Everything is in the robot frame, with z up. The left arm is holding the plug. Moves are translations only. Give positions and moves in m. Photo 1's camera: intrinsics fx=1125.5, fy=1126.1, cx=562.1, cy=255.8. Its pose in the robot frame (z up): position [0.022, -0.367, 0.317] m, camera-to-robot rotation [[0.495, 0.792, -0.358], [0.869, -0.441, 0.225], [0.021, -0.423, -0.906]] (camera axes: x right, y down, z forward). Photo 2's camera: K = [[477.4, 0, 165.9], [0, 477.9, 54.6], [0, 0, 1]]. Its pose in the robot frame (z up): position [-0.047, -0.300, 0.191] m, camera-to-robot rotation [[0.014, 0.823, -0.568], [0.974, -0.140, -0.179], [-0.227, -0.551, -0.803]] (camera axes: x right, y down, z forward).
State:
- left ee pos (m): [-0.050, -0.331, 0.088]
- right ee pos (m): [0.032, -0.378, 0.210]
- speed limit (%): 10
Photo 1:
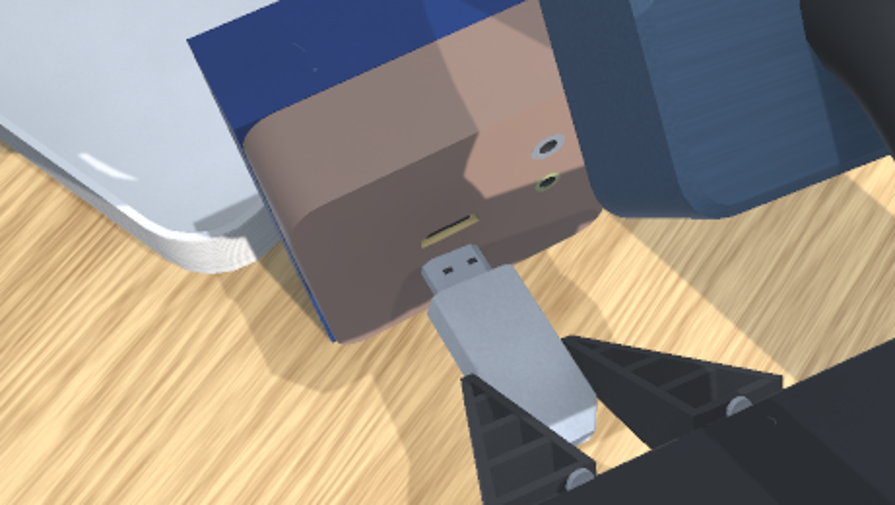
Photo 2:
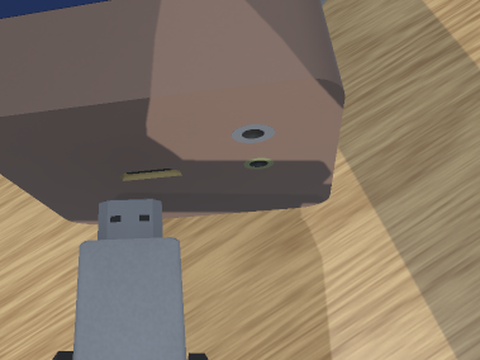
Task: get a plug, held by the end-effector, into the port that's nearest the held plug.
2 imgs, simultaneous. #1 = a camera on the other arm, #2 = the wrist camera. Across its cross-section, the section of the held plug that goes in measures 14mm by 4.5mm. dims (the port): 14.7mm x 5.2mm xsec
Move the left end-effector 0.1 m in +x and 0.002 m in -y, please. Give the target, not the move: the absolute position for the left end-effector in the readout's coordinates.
[0.050, -0.333, 0.088]
